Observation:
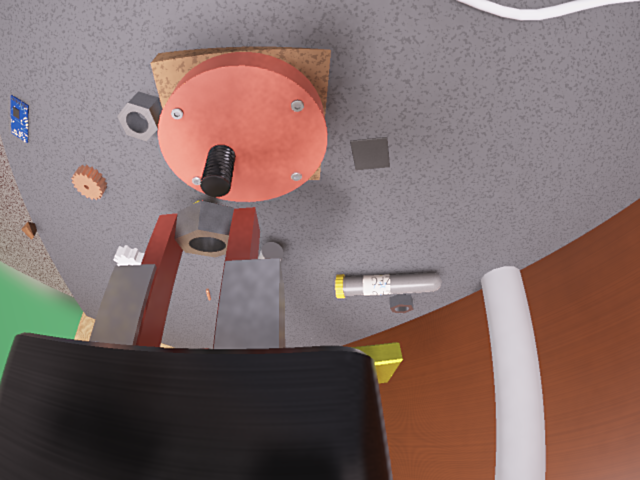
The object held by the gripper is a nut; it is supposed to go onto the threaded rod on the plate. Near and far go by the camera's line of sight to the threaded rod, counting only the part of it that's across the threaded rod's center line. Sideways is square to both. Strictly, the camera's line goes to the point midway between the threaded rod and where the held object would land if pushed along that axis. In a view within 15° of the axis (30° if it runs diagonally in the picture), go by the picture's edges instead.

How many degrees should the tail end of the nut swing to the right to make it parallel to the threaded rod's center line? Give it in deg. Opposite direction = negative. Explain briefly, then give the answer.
Leading end at (209, 217)
10 mm back along its center line: (207, 237)
If it were straight, that would be at (206, 235)
The difference has a component of 1.6 px to the right
At about 2.26 px/mm, that's 1.6 / 2.26 = 0.7 mm
Its tail end leans asin(0.7 / 10) = 4° that way, so its leading end points to the left
Answer: -4

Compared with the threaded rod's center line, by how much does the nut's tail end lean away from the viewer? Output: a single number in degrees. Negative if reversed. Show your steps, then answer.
Leading end at (209, 217)
10 mm back along its center line: (207, 237)
If it were straight, that would be at (206, 235)
The difference has a component of 2.0 px away from the viewer
At about 1.3 px/mm, that's 2.0 / 1.3 = 1.5 mm
Its tail end leans asin(1.5 / 10) = 9° that way, so its leading end points toward the viewer
Answer: 9

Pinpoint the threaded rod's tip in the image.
(215, 187)

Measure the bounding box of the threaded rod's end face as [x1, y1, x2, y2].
[200, 176, 229, 197]

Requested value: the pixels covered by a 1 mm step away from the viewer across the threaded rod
1.4

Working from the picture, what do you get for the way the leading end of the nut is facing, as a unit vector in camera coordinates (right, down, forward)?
[-0.09, -0.91, 0.41]

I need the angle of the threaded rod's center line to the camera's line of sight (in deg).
47

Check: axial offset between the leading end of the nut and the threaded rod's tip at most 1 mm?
no

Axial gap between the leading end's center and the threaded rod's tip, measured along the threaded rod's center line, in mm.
18.4 mm

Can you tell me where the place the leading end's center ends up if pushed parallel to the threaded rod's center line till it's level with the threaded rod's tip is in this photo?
(215, 187)
